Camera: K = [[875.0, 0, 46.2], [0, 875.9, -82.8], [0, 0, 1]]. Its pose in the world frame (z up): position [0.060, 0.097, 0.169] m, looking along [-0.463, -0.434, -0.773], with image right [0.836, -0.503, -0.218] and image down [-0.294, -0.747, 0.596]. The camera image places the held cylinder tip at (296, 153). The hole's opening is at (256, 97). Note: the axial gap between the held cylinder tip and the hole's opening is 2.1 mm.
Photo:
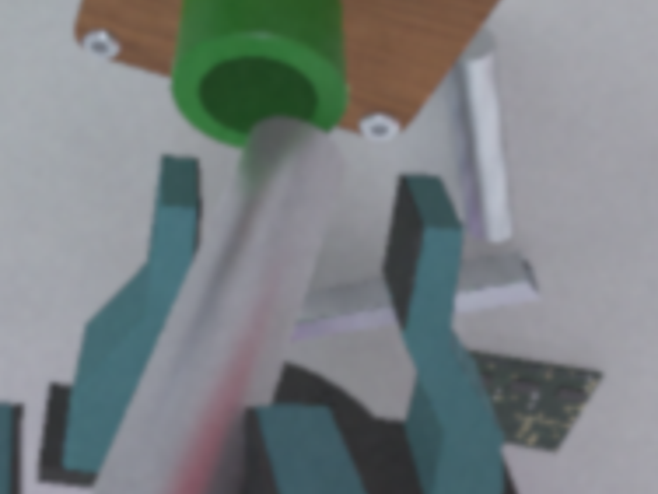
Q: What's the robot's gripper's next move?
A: Tilt the held cylinder's rear end 16 deg to the right and 3 deg away from the viewer, pivoting on its tip. Shift the held cylinder 0.52 cm to the left and 0.83 cm toward the viewer. Then slide it straight in.

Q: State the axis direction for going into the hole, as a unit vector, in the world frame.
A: [0.00, 0.00, -1.00]

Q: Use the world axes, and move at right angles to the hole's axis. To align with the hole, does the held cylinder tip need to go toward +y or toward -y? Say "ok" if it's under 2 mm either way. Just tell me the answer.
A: +y

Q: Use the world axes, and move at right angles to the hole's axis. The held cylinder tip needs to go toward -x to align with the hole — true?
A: Yes

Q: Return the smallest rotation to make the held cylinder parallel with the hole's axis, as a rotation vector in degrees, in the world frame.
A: [8, 13, 0]
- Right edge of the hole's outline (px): (318, 101)
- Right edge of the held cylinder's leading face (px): (345, 168)
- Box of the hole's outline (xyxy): [198, 55, 318, 136]
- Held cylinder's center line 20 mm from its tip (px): (250, 274)
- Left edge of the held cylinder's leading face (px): (249, 140)
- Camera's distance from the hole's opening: 12.3 cm
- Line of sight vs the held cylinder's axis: 50 deg
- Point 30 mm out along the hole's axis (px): (247, 308)
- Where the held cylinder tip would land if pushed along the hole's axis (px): (296, 141)
